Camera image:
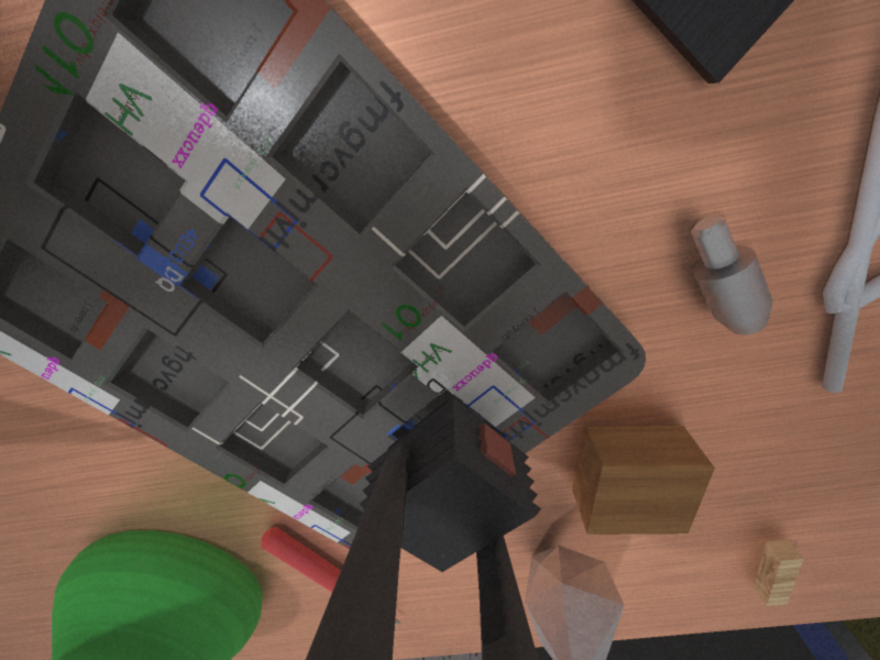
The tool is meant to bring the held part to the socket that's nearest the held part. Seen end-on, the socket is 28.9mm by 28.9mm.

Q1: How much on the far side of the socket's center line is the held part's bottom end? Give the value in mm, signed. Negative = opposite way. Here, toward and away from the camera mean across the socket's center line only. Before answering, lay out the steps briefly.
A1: Leading end at (447, 444), socket at (447, 436)
Gap along the axis ≈ 7.1 mm
Pushed straight in, it lands at (447, 430)
Its miss has a component of 6.2 px toward the camera
Scale that way ≈ 2.09 px/mm
Offset = 6.2 / 2.09 = 3.0 mm
=> -3.0
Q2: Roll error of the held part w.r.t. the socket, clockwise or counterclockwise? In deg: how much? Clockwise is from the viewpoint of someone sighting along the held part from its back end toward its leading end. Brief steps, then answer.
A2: Across its leading end, its midline runs from (420, 464) to (475, 422)
Matched to the socket, that would run from (420, 464) to (475, 422)
So it's rolled about 0°
=> 0°
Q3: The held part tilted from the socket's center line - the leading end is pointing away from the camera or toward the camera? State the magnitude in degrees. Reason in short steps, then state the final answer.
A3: If it were straight, the held part would be seen about 44° from end-on
It's seen about 44° from end-on
Its back end leans 44 - 44 = 0°
=> 0°
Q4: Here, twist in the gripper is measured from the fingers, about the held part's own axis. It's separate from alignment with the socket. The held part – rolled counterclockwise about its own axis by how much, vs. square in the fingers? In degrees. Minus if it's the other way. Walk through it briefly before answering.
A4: Across its leading end, its midline runs from (420, 464) to (475, 422)
Square in the fingers, that would run from (420, 464) to (475, 422)
So it's rolled about 0°
=> 0
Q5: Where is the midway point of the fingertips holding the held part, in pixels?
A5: (443, 482)
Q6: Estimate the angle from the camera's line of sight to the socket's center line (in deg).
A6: 43°
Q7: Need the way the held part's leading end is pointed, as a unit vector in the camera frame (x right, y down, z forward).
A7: [0.01, -0.48, 0.88]
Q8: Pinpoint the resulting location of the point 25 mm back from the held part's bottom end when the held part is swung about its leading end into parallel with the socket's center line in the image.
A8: (447, 506)
